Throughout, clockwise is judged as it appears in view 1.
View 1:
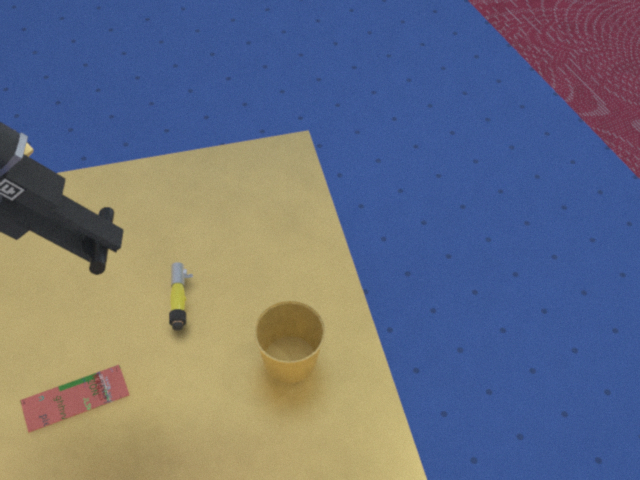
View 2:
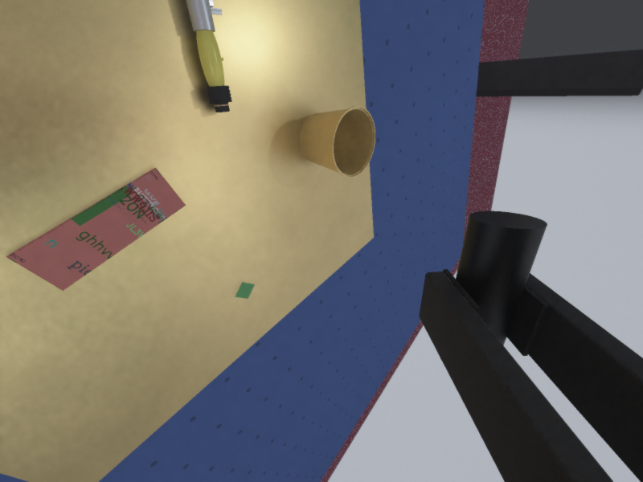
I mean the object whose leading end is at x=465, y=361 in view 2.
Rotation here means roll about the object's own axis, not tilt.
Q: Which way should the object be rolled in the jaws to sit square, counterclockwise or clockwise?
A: Clockwise
